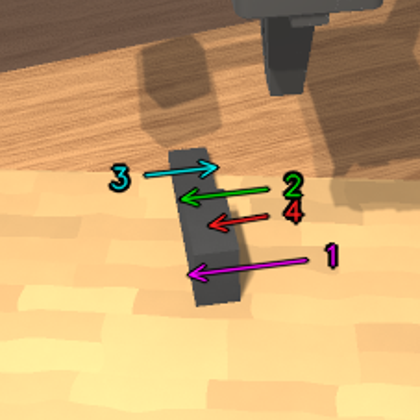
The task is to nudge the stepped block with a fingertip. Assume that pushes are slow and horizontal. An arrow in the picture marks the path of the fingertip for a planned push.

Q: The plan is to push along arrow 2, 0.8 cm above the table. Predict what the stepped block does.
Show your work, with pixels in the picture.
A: The push goes from (267, 189) to (182, 199).
In the picture, it goes mostly left.
The center of mass is at (205, 229). Projected to the push's height, it's at (205, 239).
The push's line passes above the center of mass.
Pushing left, above the center of mass, turns it counterclockwise.
Answer: It slides, and turns counterclockwise by about 25° (seen from above).
